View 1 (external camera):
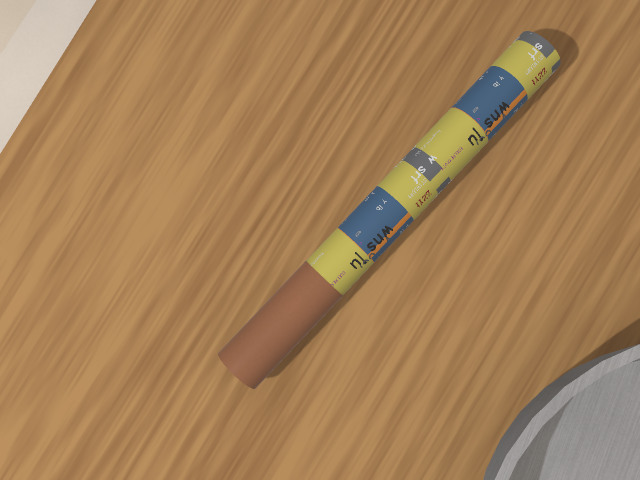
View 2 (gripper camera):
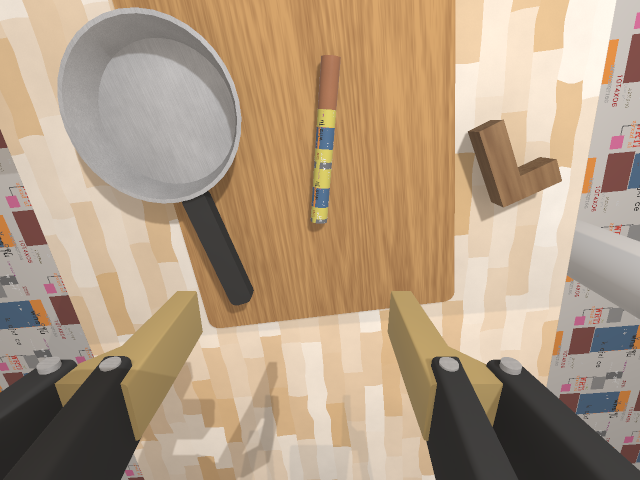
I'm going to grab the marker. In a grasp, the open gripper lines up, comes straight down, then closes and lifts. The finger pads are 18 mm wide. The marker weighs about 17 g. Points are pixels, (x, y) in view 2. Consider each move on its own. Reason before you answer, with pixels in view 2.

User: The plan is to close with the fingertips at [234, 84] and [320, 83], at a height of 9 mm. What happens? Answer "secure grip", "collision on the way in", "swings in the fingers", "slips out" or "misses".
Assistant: Way in: a finger hits the pan at [221, 67].
Answer: collision on the way in

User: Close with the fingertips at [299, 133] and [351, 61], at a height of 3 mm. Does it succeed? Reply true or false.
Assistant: Way in: clear.
The fingers overlap it by 13 mm from their tips.
Width at the pads: 52 mm
Once gripped, the pads press on it head-on.
Weight: about 17 g
Center of mass: [324, 145], 40 mm horizontally from the middle of where it's gripped
The pads can hold that.
Answer: true

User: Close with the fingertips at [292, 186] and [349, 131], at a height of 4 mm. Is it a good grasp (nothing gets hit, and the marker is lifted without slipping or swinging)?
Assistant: Way in: clear.
The fingers overlap it by 12 mm from their tips.
Width at the pads: 41 mm
Once gripped, the pads press on it head-on.
Weight: about 17 g
Center of mass: [324, 145], 10 mm horizontally from the middle of where it's gripped
The pads can hold that.
Answer: Yes
